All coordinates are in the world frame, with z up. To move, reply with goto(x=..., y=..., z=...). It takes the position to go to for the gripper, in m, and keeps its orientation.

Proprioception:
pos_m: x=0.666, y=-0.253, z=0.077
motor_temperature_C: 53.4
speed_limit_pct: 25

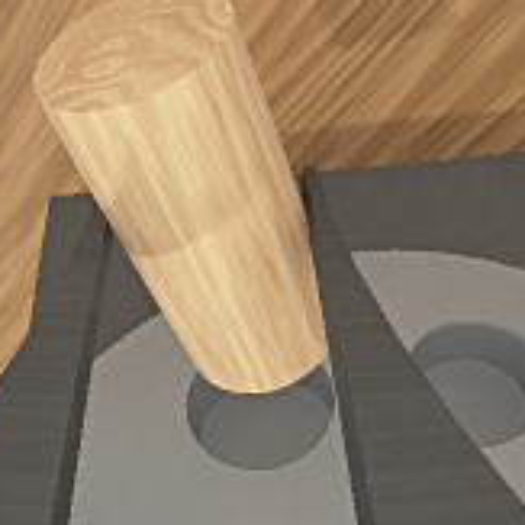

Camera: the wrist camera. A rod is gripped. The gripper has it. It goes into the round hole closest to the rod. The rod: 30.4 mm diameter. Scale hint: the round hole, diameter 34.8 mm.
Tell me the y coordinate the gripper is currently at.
-0.253 m
